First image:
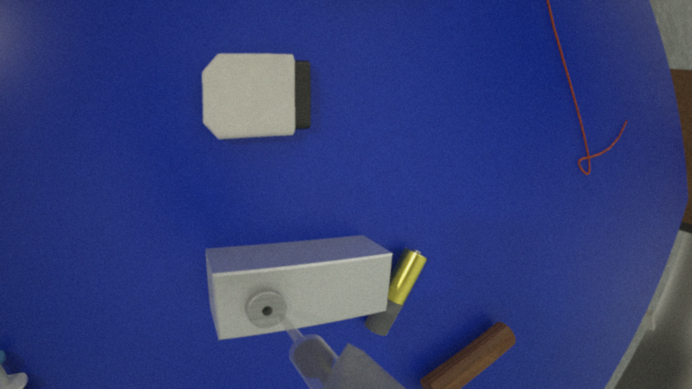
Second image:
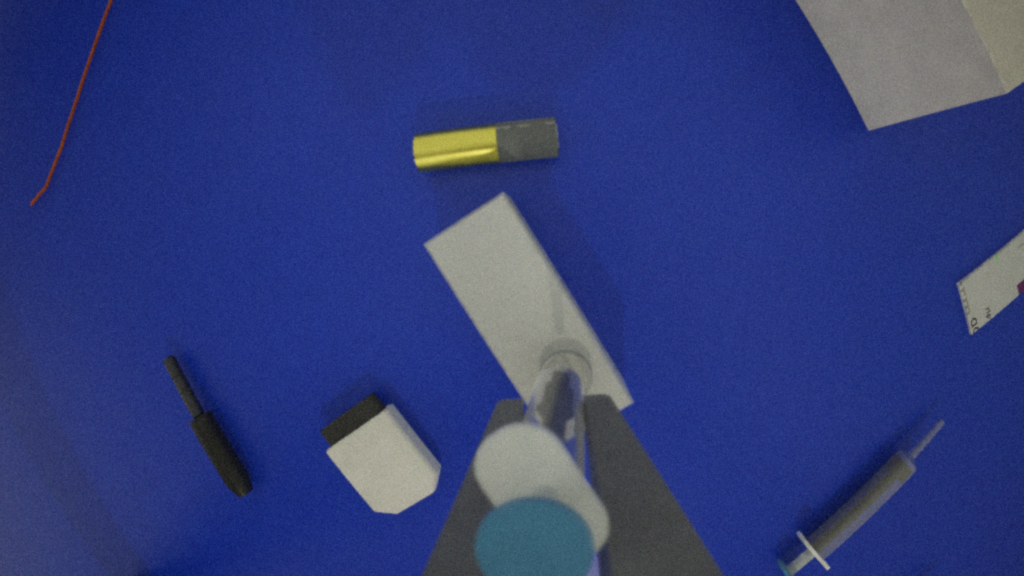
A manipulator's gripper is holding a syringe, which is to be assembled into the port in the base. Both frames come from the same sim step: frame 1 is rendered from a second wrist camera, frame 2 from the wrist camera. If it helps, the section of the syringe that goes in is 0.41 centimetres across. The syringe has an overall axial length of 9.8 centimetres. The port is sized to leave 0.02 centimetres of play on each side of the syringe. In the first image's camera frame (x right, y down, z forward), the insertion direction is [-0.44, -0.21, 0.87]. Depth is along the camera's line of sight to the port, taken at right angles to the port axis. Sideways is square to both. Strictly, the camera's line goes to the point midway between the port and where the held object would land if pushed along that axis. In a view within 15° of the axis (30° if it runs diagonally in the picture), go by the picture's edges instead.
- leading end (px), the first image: [283, 318]
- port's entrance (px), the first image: [267, 311]
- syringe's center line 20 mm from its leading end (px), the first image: [302, 343]
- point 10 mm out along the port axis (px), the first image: [274, 323]
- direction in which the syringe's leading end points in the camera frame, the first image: [-0.47, -0.16, 0.87]
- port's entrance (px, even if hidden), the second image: [566, 378]
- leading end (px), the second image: [562, 366]
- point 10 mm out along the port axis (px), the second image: [567, 387]
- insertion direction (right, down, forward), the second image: [0.07, -0.12, 0.99]
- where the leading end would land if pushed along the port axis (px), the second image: [561, 362]
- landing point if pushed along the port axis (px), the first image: [279, 312]
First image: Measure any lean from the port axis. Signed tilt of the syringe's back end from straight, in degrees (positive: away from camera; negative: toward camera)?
-2°
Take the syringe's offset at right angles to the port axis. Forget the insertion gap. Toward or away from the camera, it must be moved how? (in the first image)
Toward the camera
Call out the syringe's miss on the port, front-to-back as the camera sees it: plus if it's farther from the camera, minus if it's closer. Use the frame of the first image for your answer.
+3.3 mm
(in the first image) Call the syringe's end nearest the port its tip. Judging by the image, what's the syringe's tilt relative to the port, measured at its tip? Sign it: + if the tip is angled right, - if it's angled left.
-3°
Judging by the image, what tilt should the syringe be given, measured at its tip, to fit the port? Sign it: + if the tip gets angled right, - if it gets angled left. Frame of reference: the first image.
3°
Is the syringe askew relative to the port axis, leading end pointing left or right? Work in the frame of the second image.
right
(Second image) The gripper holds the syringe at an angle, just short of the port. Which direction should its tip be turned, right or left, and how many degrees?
Left, 3 degrees
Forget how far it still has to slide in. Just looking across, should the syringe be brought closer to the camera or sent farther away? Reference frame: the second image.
farther away
